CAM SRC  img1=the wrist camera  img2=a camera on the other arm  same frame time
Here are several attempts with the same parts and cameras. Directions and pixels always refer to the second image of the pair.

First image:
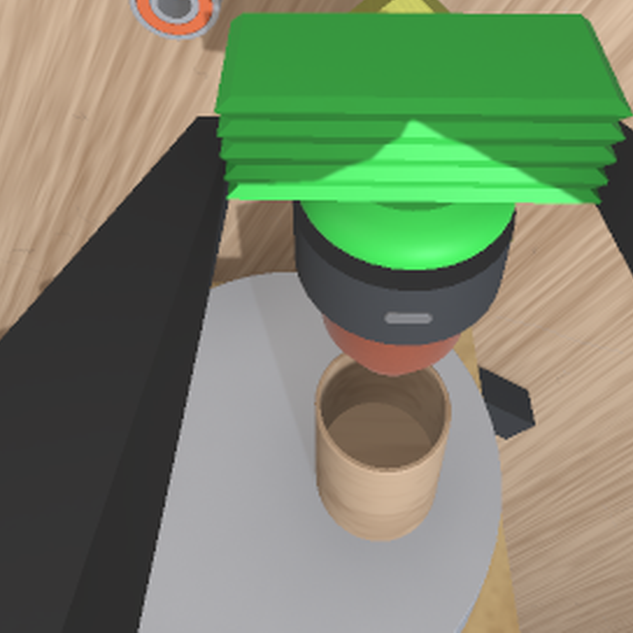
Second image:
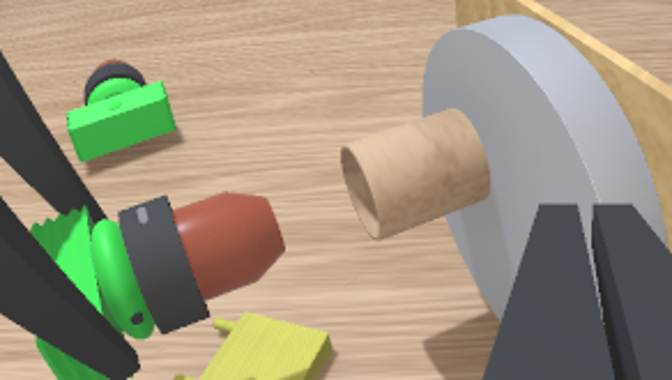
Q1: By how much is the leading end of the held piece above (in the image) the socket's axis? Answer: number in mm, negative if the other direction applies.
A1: 0.0
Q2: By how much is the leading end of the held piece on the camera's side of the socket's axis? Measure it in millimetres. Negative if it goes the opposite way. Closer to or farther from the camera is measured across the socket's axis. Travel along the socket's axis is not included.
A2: 0.0
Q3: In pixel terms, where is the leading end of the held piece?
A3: (275, 224)
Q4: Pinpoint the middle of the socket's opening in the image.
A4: (359, 193)
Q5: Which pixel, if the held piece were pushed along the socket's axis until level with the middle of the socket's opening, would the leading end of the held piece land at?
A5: (359, 193)

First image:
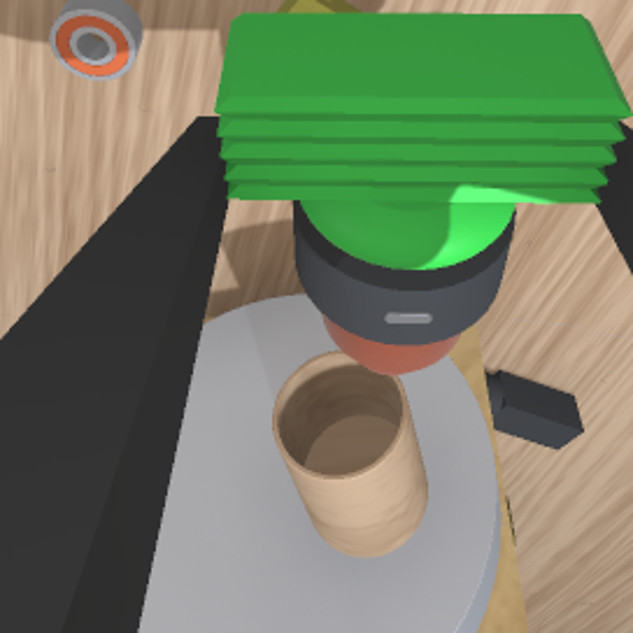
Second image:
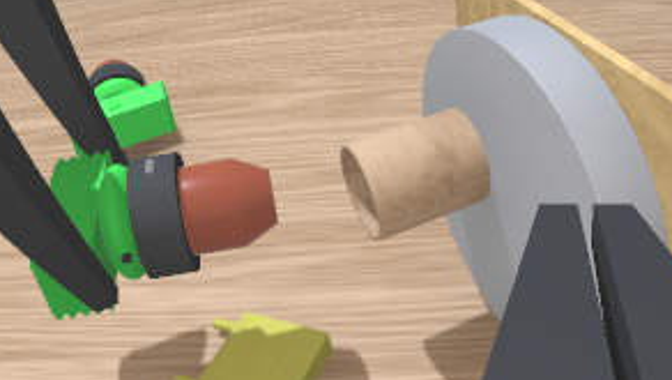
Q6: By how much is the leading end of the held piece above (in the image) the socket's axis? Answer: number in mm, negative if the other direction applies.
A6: 8.4
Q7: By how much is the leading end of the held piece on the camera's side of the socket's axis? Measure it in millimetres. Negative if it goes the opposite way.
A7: -13.1
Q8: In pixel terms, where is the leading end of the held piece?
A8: (273, 196)
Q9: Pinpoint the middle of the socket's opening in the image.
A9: (359, 193)
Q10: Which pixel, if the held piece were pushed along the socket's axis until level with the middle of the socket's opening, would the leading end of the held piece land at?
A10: (342, 171)

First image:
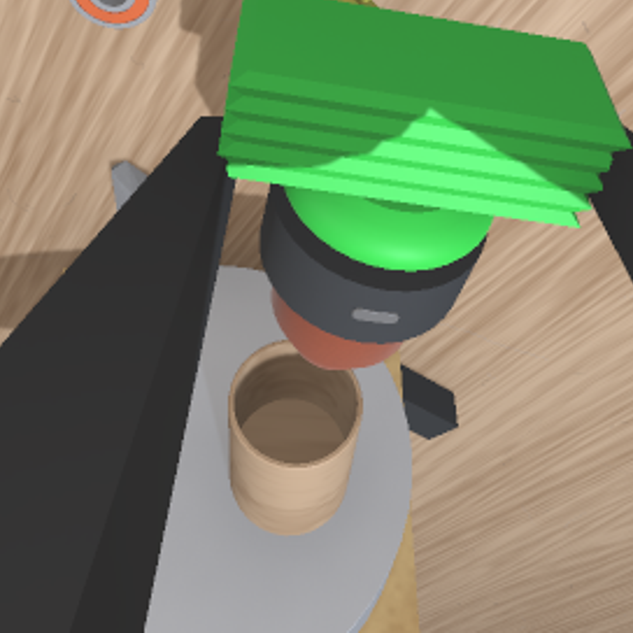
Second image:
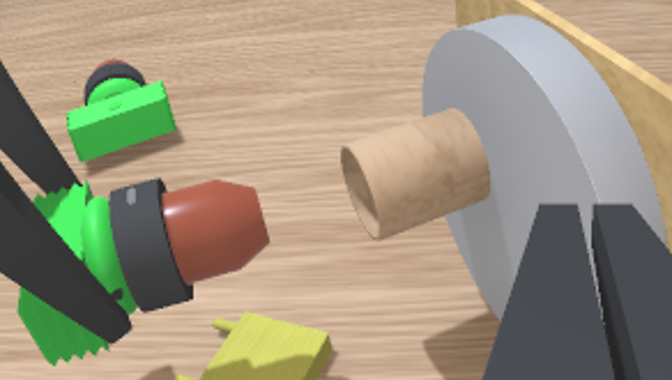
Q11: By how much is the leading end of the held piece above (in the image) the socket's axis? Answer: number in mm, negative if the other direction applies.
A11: 3.9
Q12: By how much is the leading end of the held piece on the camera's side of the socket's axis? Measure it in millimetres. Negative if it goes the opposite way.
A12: -4.4
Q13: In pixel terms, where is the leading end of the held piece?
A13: (262, 215)
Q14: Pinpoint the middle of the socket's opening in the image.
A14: (359, 193)
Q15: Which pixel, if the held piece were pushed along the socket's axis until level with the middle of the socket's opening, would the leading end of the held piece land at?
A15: (352, 182)
